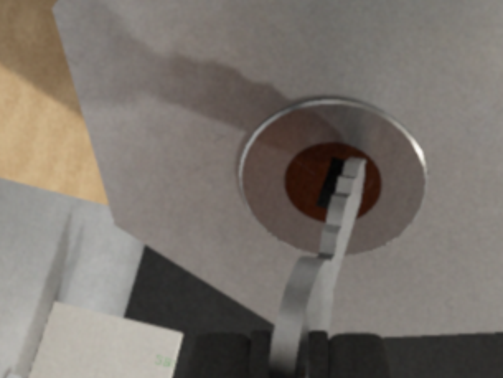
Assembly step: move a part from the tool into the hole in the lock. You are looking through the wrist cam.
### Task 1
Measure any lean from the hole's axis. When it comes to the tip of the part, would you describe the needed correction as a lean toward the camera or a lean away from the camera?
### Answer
Away
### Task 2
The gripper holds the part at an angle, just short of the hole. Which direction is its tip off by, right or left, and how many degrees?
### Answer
Right, 10 degrees
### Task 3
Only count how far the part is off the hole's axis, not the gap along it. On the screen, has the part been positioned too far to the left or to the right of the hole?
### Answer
It has been positioned too far to the right.
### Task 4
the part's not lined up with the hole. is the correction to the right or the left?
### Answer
to the left
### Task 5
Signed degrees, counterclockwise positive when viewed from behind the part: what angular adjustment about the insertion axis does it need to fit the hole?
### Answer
-15
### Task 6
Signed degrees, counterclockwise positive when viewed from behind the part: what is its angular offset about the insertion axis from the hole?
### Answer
+15
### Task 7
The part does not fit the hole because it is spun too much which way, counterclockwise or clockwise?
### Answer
counterclockwise
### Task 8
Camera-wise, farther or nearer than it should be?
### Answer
Nearer
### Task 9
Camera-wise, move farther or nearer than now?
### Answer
Farther
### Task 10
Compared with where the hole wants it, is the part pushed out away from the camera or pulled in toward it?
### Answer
Pulled in
